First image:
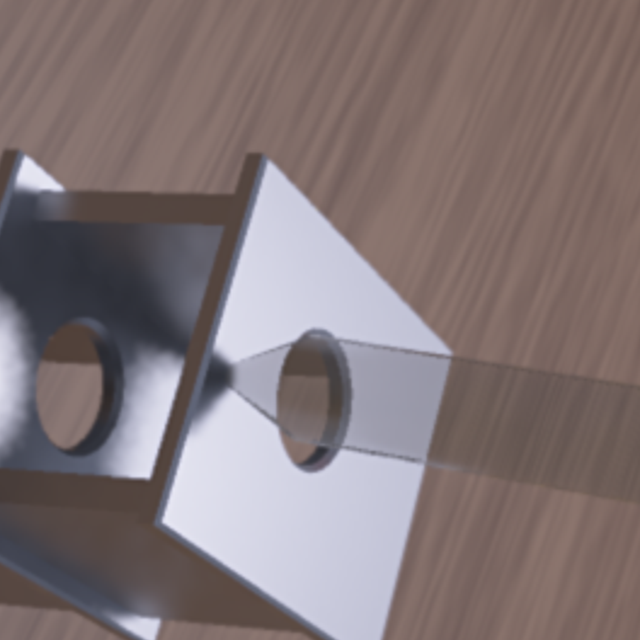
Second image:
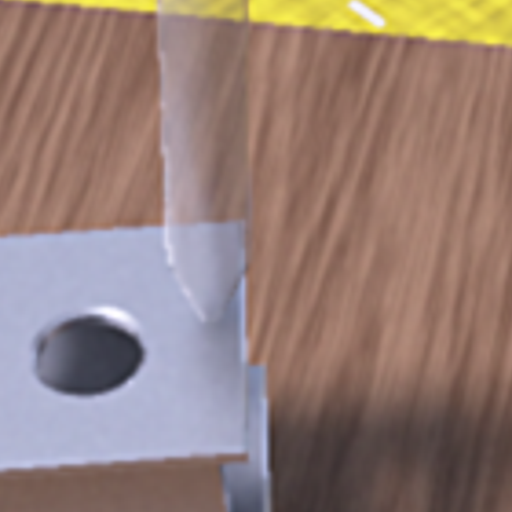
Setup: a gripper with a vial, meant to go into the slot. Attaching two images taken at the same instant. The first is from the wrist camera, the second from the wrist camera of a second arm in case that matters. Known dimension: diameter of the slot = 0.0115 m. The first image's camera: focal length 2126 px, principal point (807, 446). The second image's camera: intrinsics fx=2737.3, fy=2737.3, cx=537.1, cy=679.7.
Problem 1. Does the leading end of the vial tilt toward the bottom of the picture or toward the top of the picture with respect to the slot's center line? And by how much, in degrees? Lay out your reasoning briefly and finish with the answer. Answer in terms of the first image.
Leading end at (234, 375)
30 mm back along its center line: (544, 428)
If it were straight, that would be at (574, 393)
The difference has a component of 36.0 px toward the bottom of the picture
At about 13.17 px/mm, that's 36.0 / 13.17 = 2.7 mm
Its back end leans asin(2.7 / 30) = 5° that way, so its leading end points toward the top of the picture
Final answer: up, 5 deg
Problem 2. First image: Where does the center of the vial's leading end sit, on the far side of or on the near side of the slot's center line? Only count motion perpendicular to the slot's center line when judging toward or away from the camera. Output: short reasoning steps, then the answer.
The first image: leading end at (234, 375), slot at (315, 400)
The second image: leading end at (210, 316), slot at (88, 351)
Let g be the gap along the axis, d the offset away from the first image's camera, and s the offset downward in the first image
s ≈ -1.7 mm
In the first image it looks -6.5 mm out along the axis: 0.86 g + 0.51 d = -6.5
In the second image it looks 13.4 mm across the axis (right is positive): -0.98 d - 0.21 s = 13.4
Solving: g = 0.3 mm, d = -13.3 mm
Final answer: near side
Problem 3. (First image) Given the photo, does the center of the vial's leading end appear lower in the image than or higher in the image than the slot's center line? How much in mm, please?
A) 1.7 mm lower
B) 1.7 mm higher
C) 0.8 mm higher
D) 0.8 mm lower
B
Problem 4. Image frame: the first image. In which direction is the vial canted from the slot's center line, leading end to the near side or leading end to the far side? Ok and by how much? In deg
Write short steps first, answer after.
Leading end at (234, 375)
30 mm back along its center line: (544, 428)
If it were straight, that would be at (574, 393)
The difference has a component of 23.1 px to the near side
At about 5.42 px/mm, that's 23.1 / 5.42 = 4.3 mm
Its back end leans asin(4.3 / 30) = 8° that way, so its leading end points to the far side
Final answer: far side, 8 deg
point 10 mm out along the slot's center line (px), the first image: (418, 406)
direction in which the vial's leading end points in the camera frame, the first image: [-0.89, -0.15, 0.43]
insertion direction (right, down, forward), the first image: [-0.95, -0.06, 0.30]
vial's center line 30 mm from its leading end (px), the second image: (204, 80)
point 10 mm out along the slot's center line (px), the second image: (74, 286)
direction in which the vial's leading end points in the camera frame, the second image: [-0.07, 0.68, 0.73]
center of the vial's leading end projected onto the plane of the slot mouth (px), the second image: (210, 318)
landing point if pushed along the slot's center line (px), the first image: (230, 375)
